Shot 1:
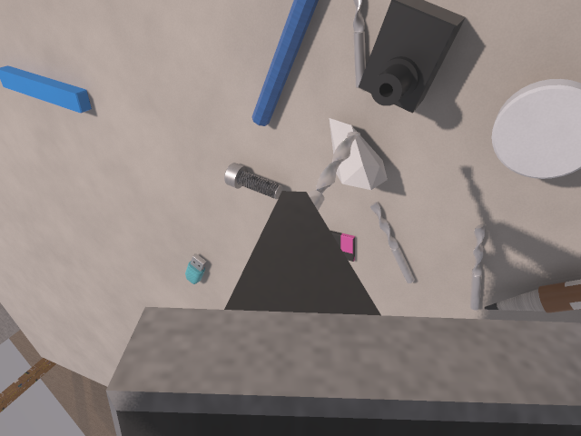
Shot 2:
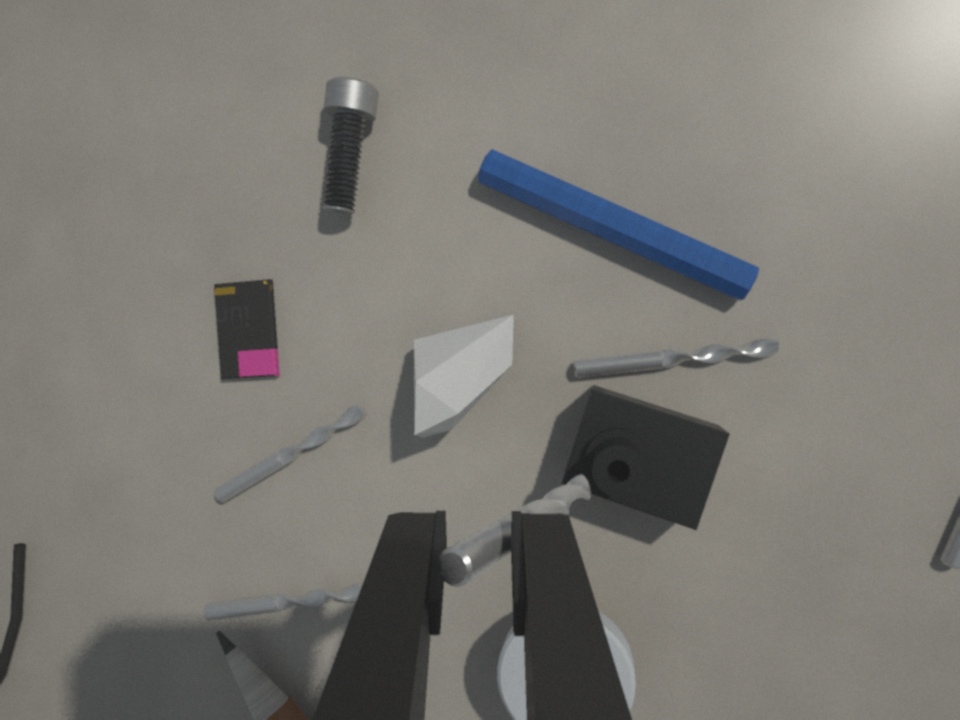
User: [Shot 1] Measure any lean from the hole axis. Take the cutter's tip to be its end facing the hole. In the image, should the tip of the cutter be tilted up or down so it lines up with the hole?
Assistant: down

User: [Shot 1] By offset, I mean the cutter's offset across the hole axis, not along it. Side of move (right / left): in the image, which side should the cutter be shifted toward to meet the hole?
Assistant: Right

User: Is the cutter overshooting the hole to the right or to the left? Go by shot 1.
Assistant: left

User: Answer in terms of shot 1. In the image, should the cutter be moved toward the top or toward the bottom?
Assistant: Top
